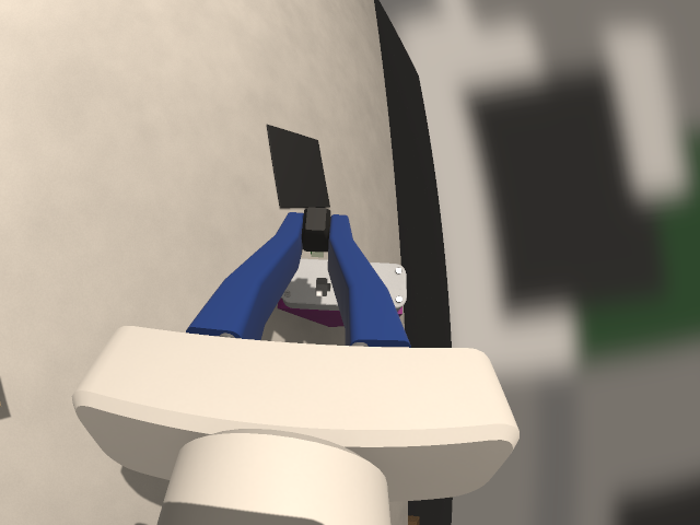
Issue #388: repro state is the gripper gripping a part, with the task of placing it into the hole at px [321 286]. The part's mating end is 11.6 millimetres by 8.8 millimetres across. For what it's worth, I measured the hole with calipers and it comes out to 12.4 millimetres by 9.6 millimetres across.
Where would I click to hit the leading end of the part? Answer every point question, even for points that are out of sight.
(317, 247)

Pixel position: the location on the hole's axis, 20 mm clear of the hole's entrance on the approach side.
(321, 277)

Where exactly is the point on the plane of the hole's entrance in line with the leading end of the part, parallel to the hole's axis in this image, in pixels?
(319, 269)

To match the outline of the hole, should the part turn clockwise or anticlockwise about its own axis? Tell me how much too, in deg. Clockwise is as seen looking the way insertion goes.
0.0°

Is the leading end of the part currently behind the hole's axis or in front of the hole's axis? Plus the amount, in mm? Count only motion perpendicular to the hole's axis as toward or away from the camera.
12.3 mm behind

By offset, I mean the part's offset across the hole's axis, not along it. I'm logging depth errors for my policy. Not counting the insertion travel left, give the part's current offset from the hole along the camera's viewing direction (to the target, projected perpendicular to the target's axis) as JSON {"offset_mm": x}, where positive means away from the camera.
{"offset_mm": 12.3}
